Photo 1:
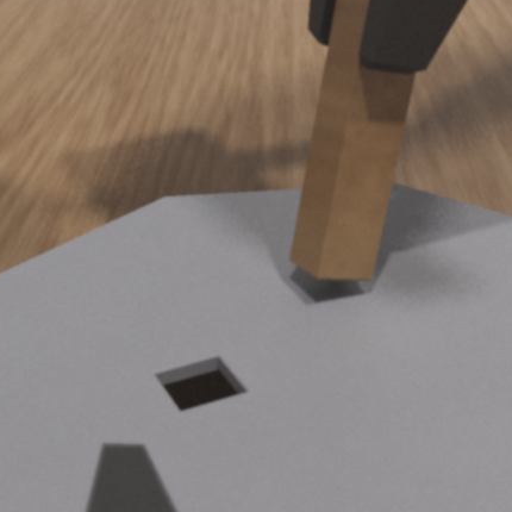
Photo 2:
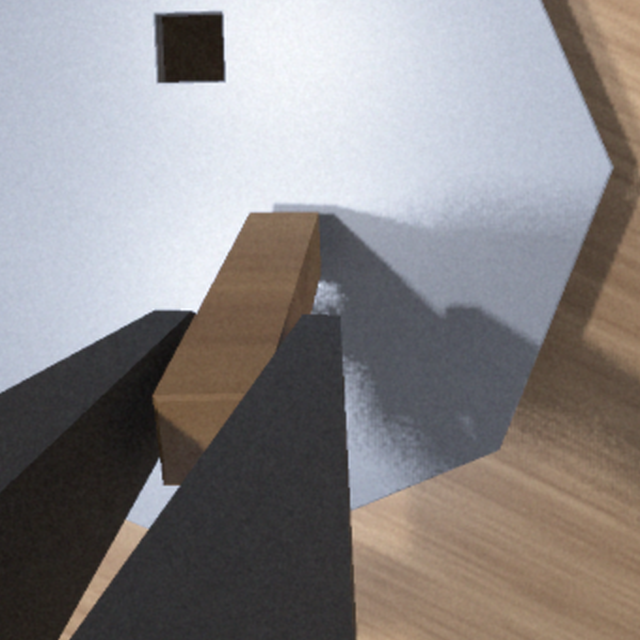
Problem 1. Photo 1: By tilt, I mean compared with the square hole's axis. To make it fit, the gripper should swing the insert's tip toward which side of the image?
Right

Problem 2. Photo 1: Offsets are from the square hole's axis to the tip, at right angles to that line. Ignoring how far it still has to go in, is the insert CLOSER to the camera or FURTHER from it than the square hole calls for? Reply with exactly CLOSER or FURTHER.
FURTHER

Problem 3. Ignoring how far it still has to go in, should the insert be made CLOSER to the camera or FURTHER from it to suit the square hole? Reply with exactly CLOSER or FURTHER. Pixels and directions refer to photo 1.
CLOSER

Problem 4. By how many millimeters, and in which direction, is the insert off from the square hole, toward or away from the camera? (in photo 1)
27.2 mm away from the camera

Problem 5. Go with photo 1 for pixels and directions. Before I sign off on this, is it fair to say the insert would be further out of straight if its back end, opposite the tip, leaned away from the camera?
Yes

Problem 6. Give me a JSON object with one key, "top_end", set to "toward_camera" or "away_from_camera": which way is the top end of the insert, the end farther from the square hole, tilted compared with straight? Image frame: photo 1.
{"top_end": "away_from_camera"}

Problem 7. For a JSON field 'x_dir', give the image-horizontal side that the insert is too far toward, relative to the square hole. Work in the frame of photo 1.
right

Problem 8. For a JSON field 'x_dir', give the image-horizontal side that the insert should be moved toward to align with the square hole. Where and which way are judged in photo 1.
left
